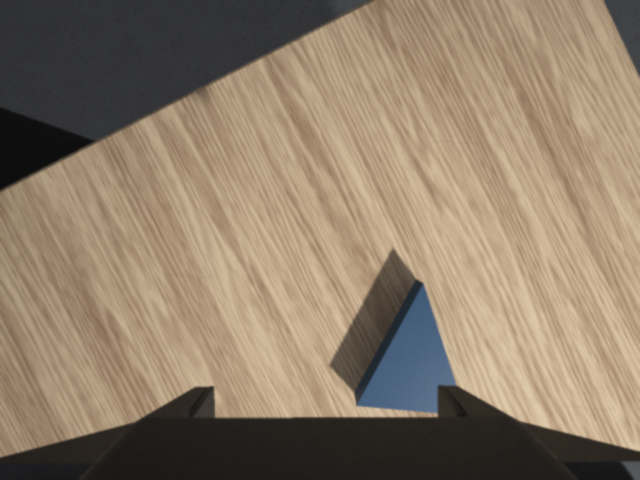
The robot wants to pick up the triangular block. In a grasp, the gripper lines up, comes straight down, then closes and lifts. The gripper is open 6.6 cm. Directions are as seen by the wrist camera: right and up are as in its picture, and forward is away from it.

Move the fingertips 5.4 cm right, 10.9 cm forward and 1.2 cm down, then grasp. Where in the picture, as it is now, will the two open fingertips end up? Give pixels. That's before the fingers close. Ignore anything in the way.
[362, 353] and [484, 352]

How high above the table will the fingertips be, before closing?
0.7 cm

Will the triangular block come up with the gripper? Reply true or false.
true

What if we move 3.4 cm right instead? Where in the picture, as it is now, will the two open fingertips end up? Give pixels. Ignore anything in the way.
[329, 405] and [552, 404]

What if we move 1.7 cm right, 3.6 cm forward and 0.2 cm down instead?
[281, 374] and [455, 373]

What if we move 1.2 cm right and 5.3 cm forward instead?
[273, 357] and [431, 357]

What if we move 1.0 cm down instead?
[215, 437] and [437, 436]
